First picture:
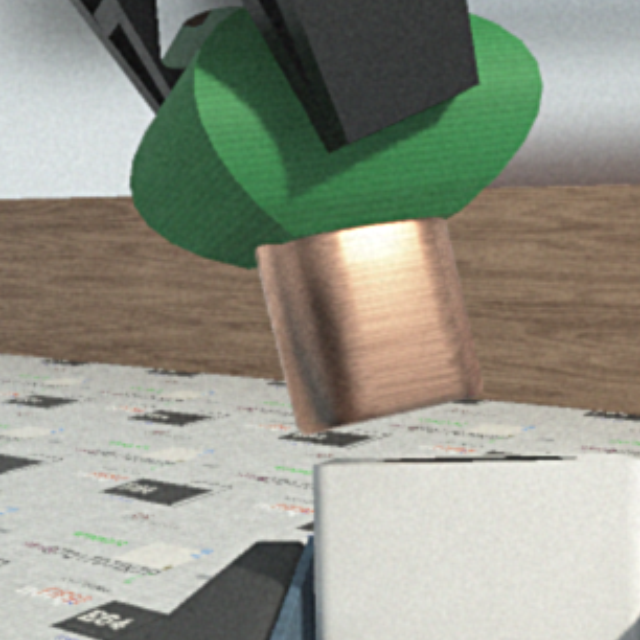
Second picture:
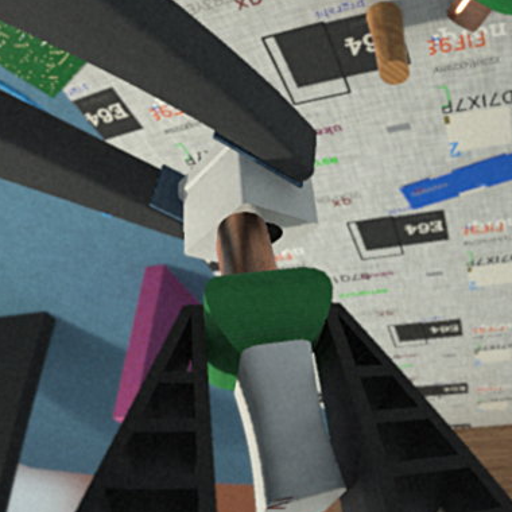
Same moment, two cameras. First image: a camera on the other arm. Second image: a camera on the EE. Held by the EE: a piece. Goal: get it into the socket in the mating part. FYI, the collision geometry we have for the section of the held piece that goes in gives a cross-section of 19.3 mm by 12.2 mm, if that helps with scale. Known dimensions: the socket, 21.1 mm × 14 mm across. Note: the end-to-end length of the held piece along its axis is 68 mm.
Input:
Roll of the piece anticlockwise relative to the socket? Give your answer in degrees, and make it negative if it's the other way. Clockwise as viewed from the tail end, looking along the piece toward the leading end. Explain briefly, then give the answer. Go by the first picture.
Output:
Across its leading end, its midline runs from [308, 434] to [473, 396]
Matched to the socket, that would run from [304, 436] to [484, 393]
So it's rolled about 28° anticlockwise
Final answer: 28
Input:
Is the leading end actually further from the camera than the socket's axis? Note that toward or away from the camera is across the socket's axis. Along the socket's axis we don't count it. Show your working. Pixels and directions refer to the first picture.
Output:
The first picture: leading end at [393, 414], socket at [477, 459]
The second picture: leading end at [240, 235], socket at [249, 240]
Let g be the gap along the axis, d the offset away from the first picture's camera, and s the offset to the right in the first picture
s ≈ -8.3 mm
In the first picture it looks 4.4 mm out along the axis: 1.0 g + 0.04 d = 4.4
In the second picture it looks -2.4 mm across the axis (right is positive): 0.82 d - 0.57 s = -2.4
Solving: g = 4.7 mm, d = -8.7 mm
Final answer: no
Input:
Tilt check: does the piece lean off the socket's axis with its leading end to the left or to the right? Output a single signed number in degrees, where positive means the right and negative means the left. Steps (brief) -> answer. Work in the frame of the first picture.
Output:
Leading end at [393, 414]
20 mm back along its center line: [346, 213]
If it were straight, that would be at [390, 207]
The difference has a component of 44.4 px to the left
At about 10.35 px/mm, that's 44.4 / 10.35 = 4.3 mm
Its tail end leans asin(4.3 / 20) = 12° that way, so its leading end points to the right
Final answer: 12
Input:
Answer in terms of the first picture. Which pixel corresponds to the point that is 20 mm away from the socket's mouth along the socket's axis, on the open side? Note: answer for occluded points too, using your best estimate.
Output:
[474, 266]
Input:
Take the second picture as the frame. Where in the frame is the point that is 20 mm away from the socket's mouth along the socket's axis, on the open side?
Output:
[254, 308]
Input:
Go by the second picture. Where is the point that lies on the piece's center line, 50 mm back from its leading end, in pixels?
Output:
[281, 423]
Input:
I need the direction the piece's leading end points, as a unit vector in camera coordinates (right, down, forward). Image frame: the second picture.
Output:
[-0.13, -0.82, 0.56]
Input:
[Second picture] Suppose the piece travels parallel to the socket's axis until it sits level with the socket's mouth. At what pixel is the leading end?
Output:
[238, 219]
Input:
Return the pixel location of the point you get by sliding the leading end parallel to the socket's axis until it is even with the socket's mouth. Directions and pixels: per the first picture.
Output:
[394, 463]
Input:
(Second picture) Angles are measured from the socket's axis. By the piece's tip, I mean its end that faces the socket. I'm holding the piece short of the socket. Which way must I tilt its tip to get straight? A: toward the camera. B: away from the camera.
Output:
A
